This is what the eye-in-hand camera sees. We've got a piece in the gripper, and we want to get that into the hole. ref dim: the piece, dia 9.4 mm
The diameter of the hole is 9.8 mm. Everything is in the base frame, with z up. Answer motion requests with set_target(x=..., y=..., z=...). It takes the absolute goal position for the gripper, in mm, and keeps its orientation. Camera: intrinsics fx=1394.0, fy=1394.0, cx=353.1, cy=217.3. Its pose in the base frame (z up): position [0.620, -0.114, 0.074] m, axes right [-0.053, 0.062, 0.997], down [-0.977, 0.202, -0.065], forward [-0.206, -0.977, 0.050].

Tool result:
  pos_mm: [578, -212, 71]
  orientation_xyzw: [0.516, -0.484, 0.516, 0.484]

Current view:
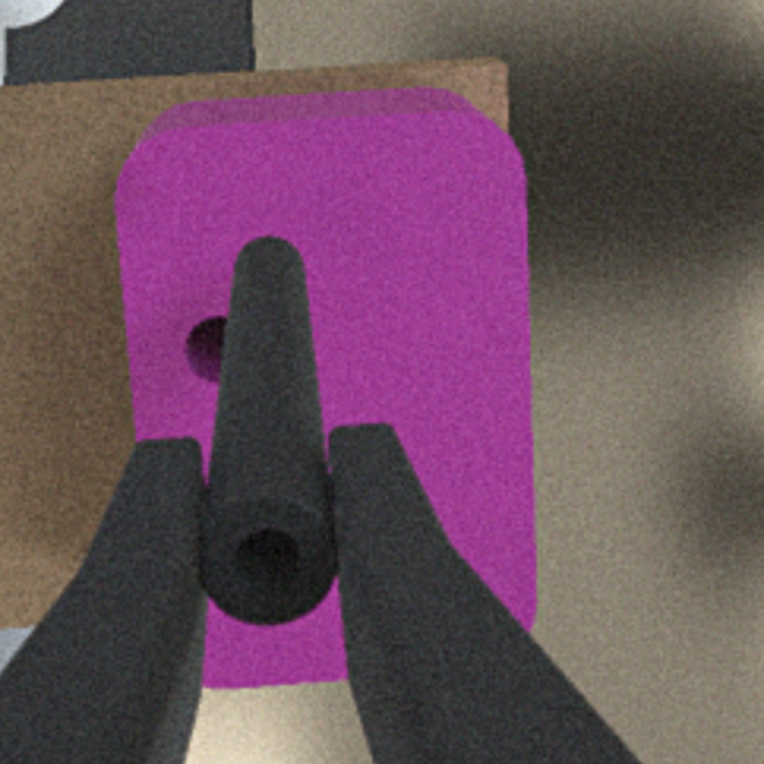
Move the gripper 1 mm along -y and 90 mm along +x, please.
set_target(x=668, y=-213, z=71)
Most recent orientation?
[0.516, -0.484, 0.516, 0.484]
